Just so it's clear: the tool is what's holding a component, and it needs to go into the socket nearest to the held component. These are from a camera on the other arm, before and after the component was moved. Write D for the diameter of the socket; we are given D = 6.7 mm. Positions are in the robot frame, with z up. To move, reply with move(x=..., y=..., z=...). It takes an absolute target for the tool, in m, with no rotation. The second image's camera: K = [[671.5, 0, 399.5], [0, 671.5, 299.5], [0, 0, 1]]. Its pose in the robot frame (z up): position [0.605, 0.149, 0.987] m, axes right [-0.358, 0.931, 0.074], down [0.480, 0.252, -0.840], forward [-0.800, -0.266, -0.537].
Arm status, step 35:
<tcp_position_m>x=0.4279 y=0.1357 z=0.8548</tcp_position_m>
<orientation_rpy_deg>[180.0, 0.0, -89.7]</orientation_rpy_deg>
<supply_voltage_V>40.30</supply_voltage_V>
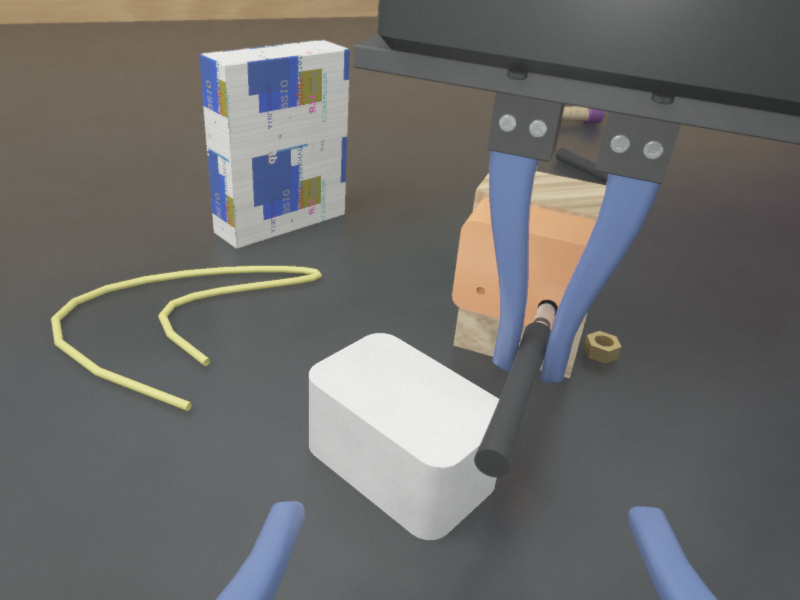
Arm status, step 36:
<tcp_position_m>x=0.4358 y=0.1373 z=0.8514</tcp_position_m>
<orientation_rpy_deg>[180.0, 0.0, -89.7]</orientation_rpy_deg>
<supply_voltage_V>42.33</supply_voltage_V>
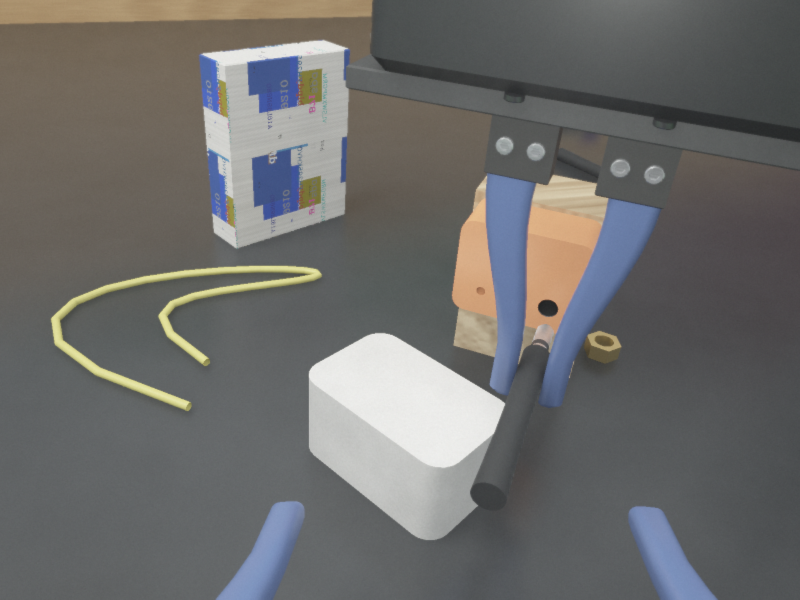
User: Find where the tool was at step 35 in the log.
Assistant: x=0.4279 y=0.1357 z=0.8548
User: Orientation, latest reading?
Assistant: [180.0, 0.0, -89.7]
